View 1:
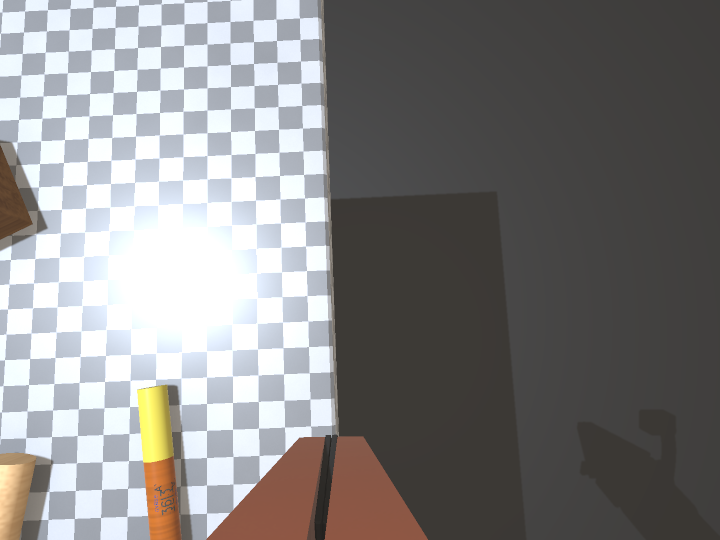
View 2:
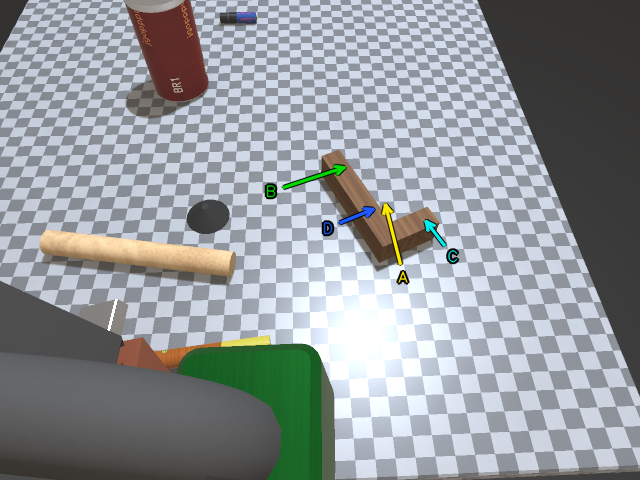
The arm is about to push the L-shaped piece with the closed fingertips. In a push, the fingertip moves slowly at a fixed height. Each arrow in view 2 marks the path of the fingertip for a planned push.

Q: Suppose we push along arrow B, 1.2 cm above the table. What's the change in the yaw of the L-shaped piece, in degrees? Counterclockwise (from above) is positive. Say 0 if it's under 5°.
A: -16
